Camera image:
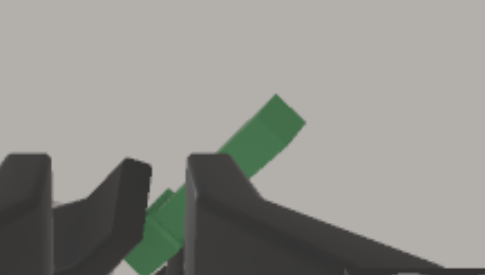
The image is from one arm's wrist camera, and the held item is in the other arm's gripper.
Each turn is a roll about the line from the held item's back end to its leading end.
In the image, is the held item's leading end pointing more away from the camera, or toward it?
Toward
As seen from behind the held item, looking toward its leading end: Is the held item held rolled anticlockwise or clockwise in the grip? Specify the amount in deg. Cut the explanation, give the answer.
Anticlockwise, 29°
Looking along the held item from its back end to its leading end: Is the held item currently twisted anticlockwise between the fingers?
Yes
